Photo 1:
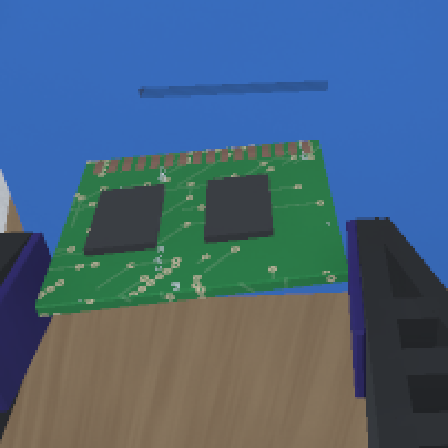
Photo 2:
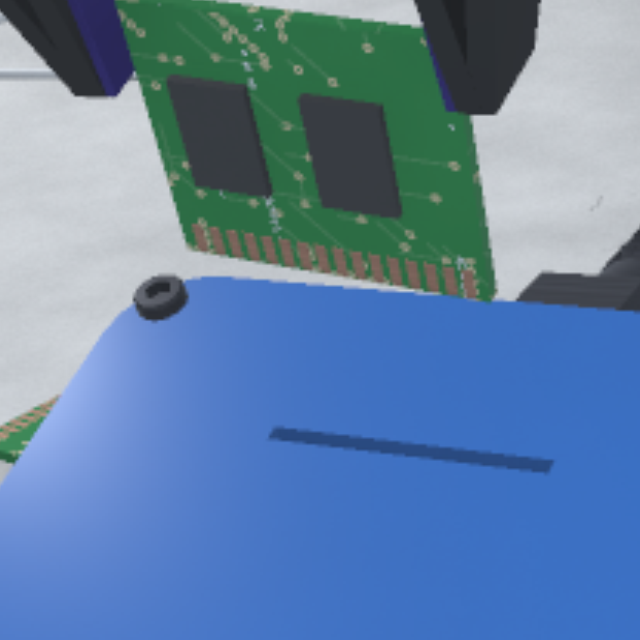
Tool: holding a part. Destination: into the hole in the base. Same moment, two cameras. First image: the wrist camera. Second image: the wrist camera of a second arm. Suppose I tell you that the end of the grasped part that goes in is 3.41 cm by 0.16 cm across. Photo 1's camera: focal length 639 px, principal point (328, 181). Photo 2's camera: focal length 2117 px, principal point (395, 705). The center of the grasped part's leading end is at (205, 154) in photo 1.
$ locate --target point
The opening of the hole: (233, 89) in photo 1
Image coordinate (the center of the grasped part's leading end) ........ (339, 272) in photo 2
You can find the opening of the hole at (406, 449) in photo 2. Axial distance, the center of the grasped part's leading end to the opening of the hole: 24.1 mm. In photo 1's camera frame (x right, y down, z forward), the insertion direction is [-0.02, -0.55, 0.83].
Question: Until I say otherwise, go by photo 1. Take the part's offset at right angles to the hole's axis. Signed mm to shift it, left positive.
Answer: -2 mm

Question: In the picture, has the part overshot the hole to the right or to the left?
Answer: It has overshot to the left.

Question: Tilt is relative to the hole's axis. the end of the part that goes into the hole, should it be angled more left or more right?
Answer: right

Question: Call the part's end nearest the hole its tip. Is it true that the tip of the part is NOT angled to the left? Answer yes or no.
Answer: no

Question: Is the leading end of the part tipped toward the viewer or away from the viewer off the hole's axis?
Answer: Away

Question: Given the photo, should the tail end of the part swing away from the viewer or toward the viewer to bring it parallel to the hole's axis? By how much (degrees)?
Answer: 2.2 degrees away

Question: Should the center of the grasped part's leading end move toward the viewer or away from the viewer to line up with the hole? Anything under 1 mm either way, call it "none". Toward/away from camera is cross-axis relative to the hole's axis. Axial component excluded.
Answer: none

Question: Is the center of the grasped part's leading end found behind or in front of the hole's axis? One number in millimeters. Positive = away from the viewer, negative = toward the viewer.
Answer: 0
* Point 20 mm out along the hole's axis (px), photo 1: (219, 144)
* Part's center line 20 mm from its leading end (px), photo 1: (200, 236)
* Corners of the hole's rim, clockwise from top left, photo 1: (137, 88), (327, 80), (328, 90), (139, 98)
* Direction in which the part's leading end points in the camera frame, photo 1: [-0.13, -0.54, 0.83]
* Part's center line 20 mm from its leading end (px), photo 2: (302, 109)
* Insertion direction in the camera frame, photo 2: [0.25, 0.62, 0.74]
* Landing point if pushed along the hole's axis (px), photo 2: (398, 442)
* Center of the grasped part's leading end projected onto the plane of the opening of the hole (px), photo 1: (224, 85)
